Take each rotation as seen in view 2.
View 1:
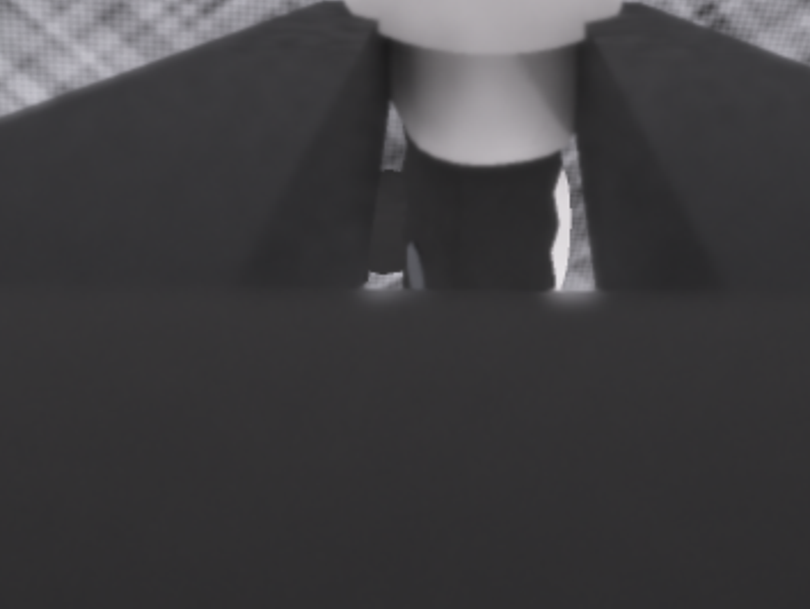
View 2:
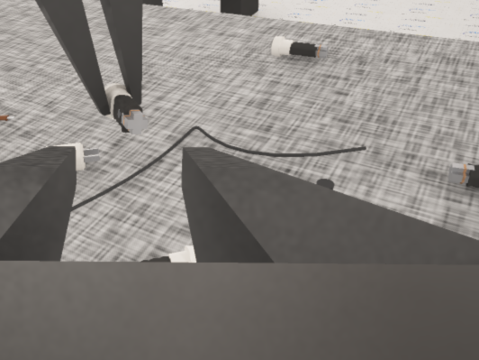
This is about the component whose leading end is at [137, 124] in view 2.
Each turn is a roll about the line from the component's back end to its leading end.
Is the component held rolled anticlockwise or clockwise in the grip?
clockwise

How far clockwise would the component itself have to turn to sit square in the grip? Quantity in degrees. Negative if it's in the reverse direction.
-18
